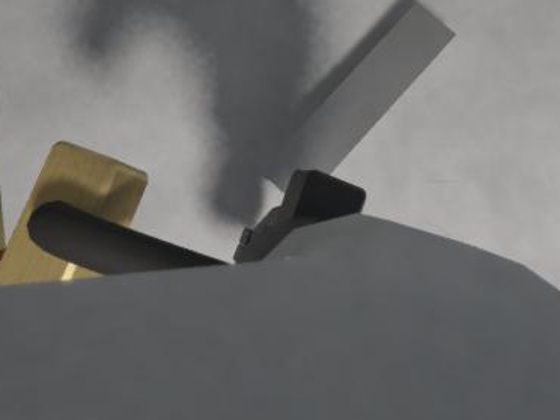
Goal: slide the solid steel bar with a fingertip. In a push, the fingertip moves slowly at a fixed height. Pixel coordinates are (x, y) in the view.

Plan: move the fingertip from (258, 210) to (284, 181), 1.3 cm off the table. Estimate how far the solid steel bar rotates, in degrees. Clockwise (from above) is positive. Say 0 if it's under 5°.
0
